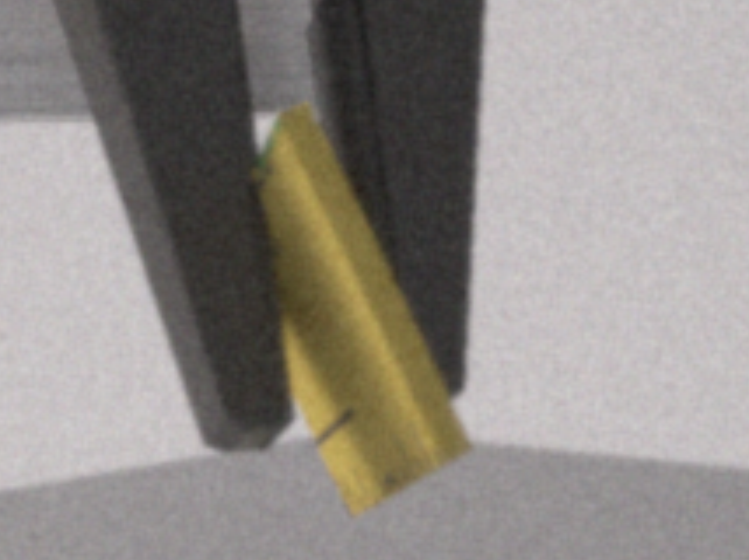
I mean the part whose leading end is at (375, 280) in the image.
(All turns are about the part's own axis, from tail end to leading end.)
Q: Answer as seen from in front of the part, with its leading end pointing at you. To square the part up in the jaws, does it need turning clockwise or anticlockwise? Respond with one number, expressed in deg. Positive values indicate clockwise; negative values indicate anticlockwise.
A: 18
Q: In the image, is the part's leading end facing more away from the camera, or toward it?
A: Toward
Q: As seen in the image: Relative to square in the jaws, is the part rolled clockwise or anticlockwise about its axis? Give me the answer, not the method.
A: Anticlockwise
